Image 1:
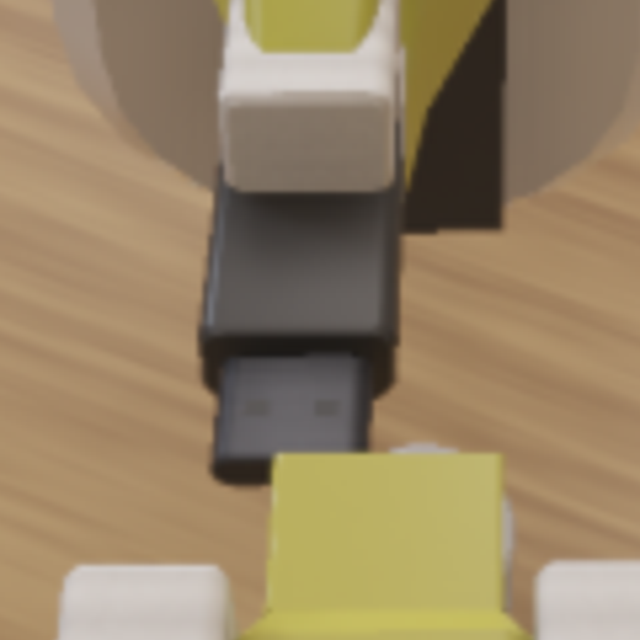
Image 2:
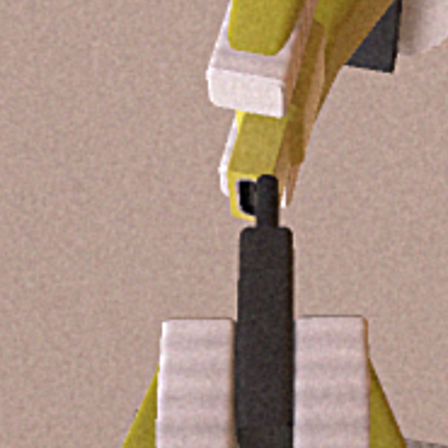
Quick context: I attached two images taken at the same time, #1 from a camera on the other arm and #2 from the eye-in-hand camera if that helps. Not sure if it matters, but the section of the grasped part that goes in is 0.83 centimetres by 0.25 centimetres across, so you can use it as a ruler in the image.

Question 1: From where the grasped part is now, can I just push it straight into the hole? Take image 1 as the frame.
No. Tilt the grasped part's tail end 13° nearer to the camera, pivoting on its tip. Move the grasped part 5 mm to the right and 3 mm nearer to the camera. Then slide it straight in.
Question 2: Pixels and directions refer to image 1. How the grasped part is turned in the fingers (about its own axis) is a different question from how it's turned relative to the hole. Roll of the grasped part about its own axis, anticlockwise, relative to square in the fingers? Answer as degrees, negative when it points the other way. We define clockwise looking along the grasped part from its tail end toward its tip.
0
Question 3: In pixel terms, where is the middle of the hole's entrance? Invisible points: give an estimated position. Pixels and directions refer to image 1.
x=390, y=477
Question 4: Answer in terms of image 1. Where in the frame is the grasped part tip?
x=289, y=474
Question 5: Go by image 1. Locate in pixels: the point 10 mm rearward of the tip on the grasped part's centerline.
x=300, y=324
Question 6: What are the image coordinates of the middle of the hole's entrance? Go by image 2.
x=251, y=198
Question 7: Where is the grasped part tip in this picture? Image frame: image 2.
x=268, y=190
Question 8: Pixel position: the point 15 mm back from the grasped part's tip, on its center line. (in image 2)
x=266, y=315
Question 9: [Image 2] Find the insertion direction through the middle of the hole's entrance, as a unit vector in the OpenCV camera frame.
[0.21, -0.75, 0.63]
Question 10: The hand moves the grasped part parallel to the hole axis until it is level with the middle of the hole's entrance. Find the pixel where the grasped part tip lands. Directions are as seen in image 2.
x=271, y=180
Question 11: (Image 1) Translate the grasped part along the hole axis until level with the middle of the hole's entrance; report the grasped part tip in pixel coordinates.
x=287, y=500
